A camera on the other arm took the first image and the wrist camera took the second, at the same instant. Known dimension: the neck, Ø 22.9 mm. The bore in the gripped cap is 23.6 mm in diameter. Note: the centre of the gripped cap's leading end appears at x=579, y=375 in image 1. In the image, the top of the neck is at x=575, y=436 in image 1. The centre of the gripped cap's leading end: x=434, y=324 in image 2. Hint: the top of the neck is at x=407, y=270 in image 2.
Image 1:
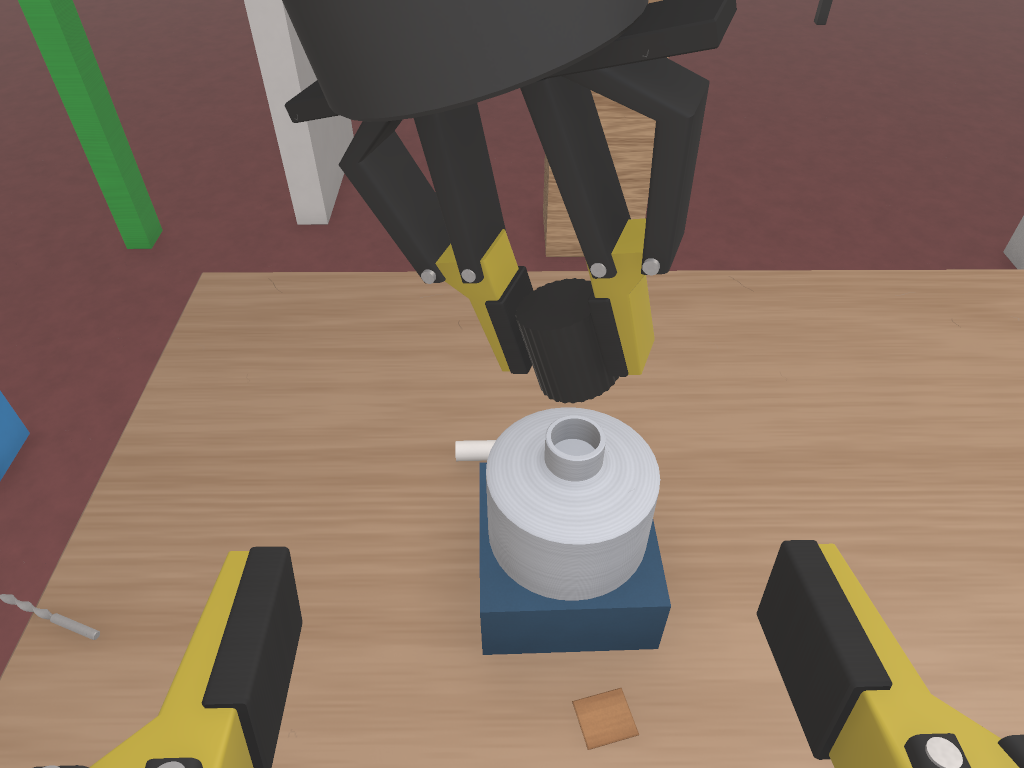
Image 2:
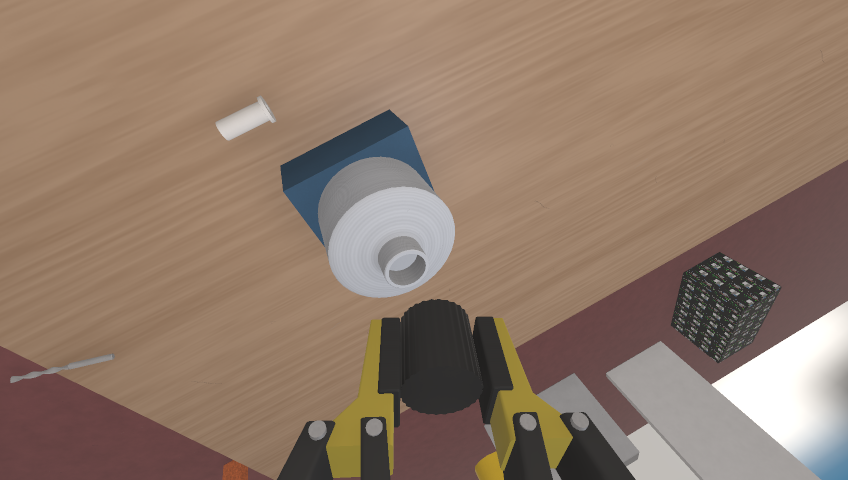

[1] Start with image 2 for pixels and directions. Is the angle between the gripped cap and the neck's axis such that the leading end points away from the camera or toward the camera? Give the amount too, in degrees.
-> away, 6°
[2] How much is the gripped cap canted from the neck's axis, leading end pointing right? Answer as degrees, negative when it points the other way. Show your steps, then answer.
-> Leading end at x=434, y=324
30 mm back along its center line: x=441, y=391
If it were straight, that would be at x=467, y=386
The difference has a component of 25.0 px left
At about 2.95 px/mm, that's 25.0 / 2.95 = 8.5 mm
Its tail end leans asin(8.5 / 30) = 16° that way, so its leading end points right
Answer: 16
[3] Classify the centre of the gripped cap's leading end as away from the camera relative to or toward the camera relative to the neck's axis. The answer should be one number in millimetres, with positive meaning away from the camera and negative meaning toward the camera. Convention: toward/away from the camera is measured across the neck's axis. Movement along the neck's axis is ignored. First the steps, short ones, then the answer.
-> Image 2: leading end at x=434, y=324, neck at x=407, y=270
Image 1: leading end at x=579, y=375, neck at x=575, y=436
Let g be the gap along the axis, d the offset away from image 2's camera, and s the offset to the right in image 2
s ≈ -0.8 mm
In image 2 it looks 24.7 mm out along the axis: 0.68 g + 0.74 d = 24.7
In image 1 it looks 21.1 mm out along the axis: 0.66 g - 0.74 d + 0.11 s = 21.1
Solving: g = 34.2 mm, d = 1.9 mm
Answer: 1.9
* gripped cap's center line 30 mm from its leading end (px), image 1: x=558, y=304
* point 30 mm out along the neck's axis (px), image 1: x=580, y=379
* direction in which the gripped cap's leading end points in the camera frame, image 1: [0.29, 0.75, 0.60]
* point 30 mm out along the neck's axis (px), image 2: x=430, y=313
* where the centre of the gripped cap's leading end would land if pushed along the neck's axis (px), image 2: x=407, y=273
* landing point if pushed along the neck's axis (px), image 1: x=574, y=441
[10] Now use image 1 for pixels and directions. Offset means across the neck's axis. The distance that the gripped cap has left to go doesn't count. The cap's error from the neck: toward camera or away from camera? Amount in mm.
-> Toward camera, 2.2 mm.
